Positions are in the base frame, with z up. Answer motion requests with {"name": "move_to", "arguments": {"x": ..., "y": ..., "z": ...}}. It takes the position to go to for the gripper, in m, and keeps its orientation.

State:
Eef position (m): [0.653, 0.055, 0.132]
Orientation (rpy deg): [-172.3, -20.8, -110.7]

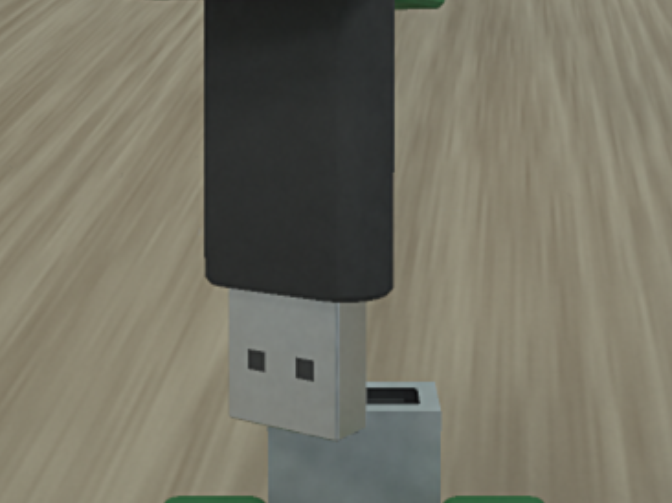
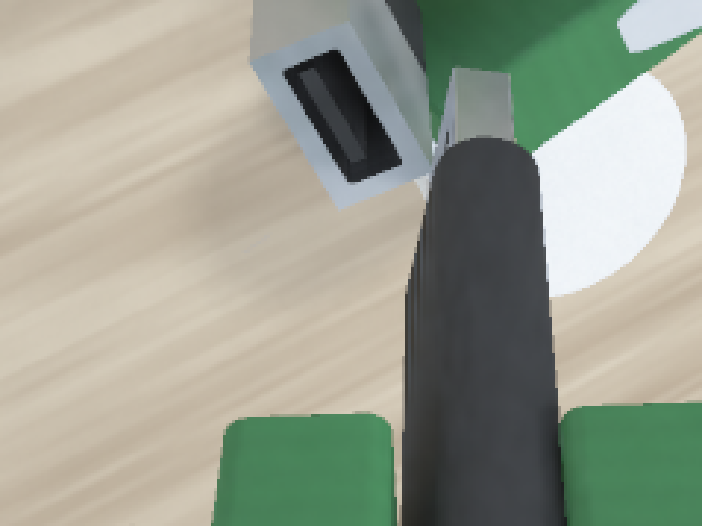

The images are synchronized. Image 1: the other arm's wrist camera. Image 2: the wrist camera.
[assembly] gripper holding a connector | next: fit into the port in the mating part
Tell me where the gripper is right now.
[0.653, 0.055, 0.132]
